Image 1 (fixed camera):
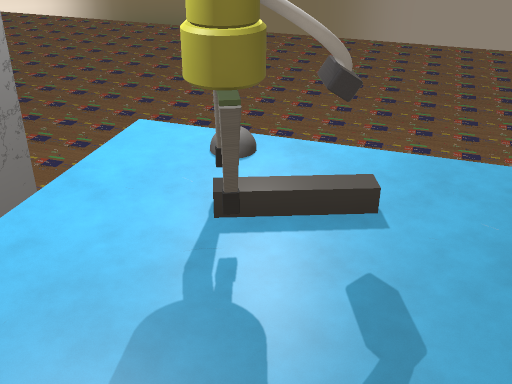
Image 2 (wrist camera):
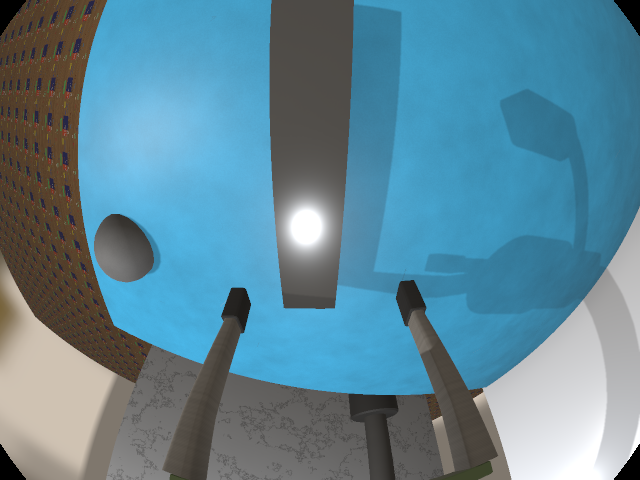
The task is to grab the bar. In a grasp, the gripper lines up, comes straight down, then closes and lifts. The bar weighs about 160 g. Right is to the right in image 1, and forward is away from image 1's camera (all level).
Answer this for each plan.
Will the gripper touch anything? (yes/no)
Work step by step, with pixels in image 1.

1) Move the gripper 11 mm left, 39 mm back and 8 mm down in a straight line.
Path of the gripper's tip: (226, 186) to (213, 212)
Height above the table: 32 mm to 24 mm
After 24 mm, a finger hits the bar at (213, 179).
Answer: yes
